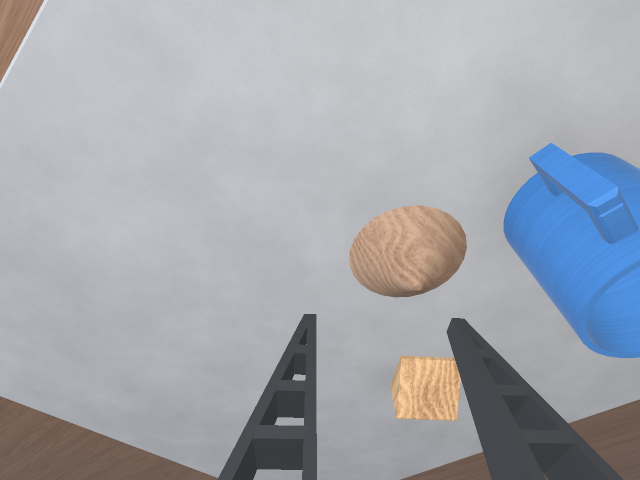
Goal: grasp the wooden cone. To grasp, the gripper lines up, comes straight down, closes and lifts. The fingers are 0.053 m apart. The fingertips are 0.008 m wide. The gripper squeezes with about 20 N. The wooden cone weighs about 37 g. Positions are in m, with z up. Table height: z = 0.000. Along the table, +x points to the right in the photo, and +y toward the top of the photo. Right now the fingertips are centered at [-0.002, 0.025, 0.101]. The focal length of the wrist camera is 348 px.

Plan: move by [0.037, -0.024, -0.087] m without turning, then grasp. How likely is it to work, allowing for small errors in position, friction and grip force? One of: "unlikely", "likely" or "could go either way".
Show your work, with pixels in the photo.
Open fingertips: [375, 240] and [457, 243]
Their height above the table: 0.014 m
Way in: clear.
The fingers overlap it by 0.004 m from their tips.
They meet a corner or a slope.
That's too steep for friction to hold.
Answer: unlikely
